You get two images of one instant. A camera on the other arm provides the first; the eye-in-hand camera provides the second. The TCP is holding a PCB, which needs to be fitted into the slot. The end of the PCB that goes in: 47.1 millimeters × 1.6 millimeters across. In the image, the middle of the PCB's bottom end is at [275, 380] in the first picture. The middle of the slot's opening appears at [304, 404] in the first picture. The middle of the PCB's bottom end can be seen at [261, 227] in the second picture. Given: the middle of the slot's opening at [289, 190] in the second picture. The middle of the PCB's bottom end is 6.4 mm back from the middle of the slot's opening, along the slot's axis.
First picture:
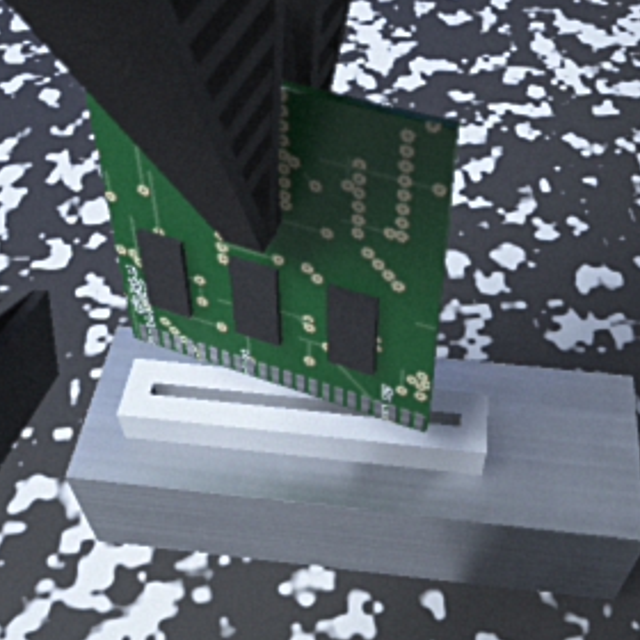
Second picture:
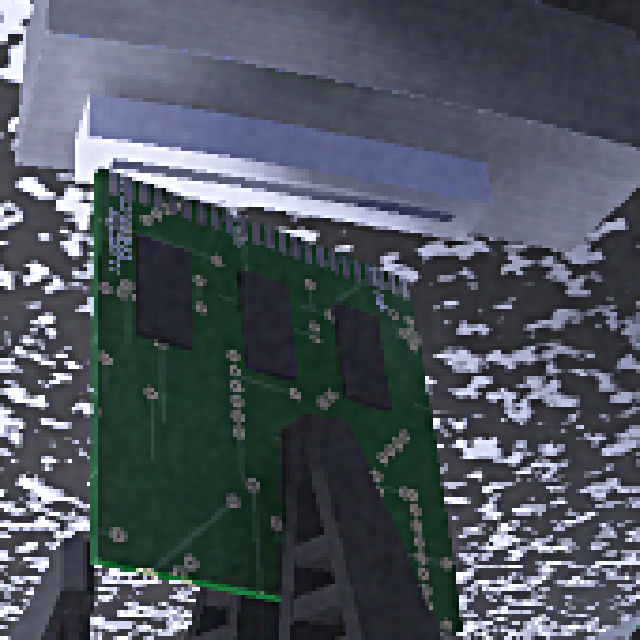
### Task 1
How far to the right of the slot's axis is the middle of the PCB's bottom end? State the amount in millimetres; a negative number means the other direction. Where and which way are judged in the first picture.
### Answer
-4.0
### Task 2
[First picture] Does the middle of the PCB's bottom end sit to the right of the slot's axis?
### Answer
No
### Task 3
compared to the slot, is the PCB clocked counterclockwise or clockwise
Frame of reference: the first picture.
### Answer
clockwise
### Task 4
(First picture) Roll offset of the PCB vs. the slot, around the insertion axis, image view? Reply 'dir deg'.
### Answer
cw 15.2
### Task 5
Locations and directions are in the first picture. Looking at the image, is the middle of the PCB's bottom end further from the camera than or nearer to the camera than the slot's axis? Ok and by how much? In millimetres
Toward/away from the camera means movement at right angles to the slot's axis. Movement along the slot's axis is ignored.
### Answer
Further, 0.8 mm
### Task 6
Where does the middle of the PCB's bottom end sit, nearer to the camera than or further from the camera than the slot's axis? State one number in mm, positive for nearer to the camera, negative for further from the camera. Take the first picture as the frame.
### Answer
-0.8
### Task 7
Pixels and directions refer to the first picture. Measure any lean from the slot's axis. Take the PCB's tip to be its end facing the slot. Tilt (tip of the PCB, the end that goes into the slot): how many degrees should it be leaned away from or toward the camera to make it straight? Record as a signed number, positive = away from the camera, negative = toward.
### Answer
8.2°
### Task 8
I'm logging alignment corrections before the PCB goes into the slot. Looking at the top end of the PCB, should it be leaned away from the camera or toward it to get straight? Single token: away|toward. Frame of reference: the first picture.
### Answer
toward
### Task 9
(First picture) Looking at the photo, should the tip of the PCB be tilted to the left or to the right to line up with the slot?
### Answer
To the right.
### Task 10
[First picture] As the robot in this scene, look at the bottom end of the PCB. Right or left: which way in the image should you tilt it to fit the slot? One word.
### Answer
right
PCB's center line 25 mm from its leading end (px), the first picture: [267, 254]
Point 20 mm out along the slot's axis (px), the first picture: [298, 328]
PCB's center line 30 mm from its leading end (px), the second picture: [280, 427]
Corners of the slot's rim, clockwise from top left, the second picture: [113, 158], [455, 214], [448, 222], [109, 168]
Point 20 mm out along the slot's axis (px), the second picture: [296, 323]
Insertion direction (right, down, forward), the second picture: [0.02, -0.94, 0.34]
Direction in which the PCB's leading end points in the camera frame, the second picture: [-0.01, -0.88, 0.47]
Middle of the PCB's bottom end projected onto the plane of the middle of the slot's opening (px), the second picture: [259, 186]
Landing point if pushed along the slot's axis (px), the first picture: [278, 402]
